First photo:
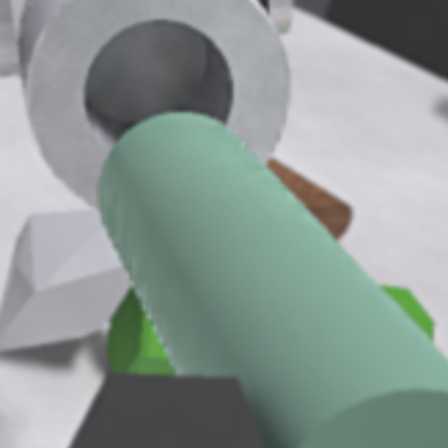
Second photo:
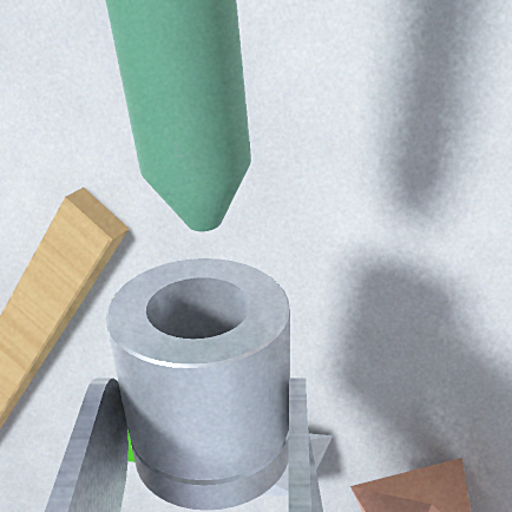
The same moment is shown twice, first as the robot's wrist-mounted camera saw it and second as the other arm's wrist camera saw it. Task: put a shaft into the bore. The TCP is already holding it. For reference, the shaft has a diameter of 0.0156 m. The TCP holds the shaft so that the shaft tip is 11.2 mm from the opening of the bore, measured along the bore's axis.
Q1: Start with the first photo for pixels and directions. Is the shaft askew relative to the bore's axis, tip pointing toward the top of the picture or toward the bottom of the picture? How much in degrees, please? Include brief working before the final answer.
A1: Tip at (163, 171)
50 mm back along its center line: (265, 319)
If it were straight, that would be at (232, 328)
The difference has a component of 9.0 px toward the top of the picture
At about 12.78 px/mm, that's 9.0 / 12.78 = 0.7 mm
Its rear end leans asin(0.7 / 50) = 1° that way, so its tip points toward the bottom of the picture
=> down, 1°
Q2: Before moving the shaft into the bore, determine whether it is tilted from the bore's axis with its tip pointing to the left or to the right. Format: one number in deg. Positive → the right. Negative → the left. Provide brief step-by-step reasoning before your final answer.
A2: Tip at (163, 171)
50 mm back along its center line: (265, 319)
If it were straight, that would be at (232, 328)
The difference has a component of 33.5 px to the right
At about 13.37 px/mm, that's 33.5 / 13.37 = 2.5 mm
Its rear end leans asin(2.5 / 50) = 3° that way, so its tip points to the left
=> -3
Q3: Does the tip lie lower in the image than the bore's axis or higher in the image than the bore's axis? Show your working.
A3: Tip at (163, 171), bore at (158, 94)
Gap along the axis ≈ 11.2 mm
Pushed straight in, it lands at (152, 146)
Its miss has a component of 51.9 px toward the bottom of the picture
Scale that way ≈ 9.36 px/mm
Offset = 51.9 / 9.36 = 5.5 mm
=> lower
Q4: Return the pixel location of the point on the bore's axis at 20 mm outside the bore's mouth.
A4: (180, 136)
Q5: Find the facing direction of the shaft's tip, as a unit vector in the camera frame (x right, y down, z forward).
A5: [-0.09, -0.30, 0.95]
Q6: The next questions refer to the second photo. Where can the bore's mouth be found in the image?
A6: (198, 306)
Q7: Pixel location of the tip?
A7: (204, 222)
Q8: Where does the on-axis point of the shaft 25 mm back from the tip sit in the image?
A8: (178, 44)
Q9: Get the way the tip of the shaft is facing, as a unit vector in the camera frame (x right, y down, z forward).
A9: [0.05, 0.71, 0.70]
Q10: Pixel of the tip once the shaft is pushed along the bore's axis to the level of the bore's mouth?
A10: (210, 286)
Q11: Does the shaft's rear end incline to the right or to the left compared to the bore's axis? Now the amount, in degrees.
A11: left, 3°
